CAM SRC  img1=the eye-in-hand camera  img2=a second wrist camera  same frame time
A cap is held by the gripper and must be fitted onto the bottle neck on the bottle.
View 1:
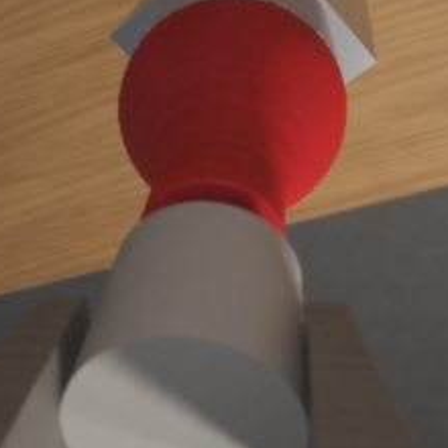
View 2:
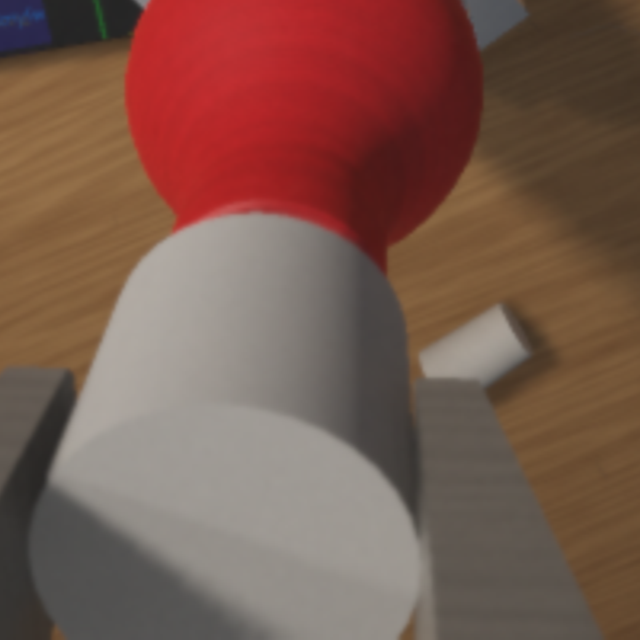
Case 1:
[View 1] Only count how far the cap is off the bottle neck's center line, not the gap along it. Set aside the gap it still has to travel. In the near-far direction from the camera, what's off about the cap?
It's too far from the camera.
